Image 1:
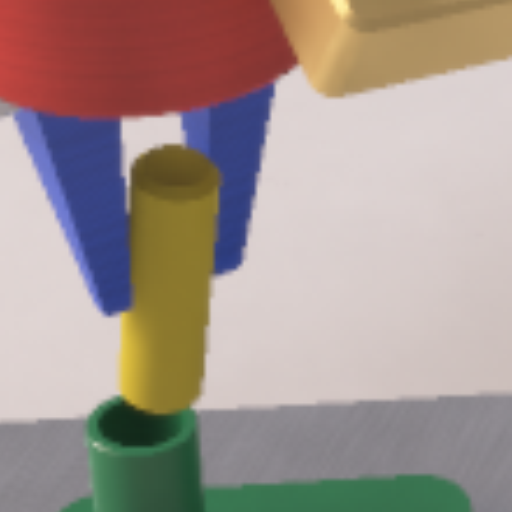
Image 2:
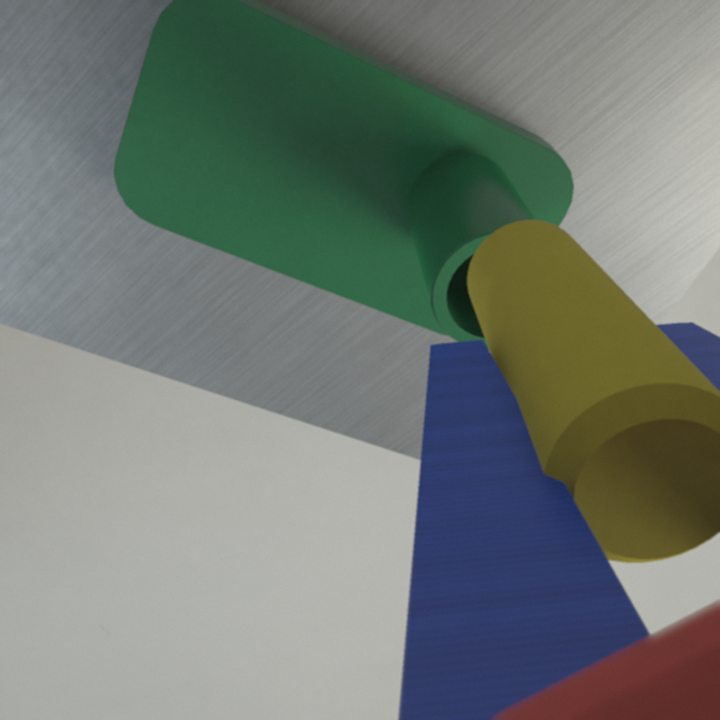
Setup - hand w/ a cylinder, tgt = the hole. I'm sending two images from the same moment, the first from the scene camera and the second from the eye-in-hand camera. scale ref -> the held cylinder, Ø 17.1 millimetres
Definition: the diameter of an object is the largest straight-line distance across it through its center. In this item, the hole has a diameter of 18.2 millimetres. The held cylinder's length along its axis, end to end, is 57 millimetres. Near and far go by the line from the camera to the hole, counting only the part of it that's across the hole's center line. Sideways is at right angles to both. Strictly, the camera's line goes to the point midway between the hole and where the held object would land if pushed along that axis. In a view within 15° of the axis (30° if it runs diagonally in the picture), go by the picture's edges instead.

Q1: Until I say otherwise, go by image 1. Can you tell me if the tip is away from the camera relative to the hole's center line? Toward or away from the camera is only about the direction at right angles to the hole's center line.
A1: no
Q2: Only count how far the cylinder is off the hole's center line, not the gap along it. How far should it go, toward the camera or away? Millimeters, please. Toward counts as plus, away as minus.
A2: -10 mm
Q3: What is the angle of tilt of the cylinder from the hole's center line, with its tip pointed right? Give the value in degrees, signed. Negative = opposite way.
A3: -7
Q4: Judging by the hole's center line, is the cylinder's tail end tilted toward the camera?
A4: yes
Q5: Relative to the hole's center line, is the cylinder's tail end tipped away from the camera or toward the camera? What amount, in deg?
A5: 7° toward
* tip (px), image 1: (160, 392)
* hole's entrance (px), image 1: (141, 422)
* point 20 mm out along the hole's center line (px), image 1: (133, 342)
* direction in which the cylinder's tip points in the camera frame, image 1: [-0.14, 0.69, 0.71]
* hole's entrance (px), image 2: (498, 293)
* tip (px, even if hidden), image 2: (523, 273)
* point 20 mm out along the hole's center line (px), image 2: (526, 356)
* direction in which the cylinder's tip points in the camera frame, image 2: [0.01, -0.40, 0.92]
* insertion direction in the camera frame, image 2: [-0.06, -0.54, 0.84]
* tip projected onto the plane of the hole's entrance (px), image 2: (503, 235)
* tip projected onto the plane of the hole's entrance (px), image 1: (165, 448)
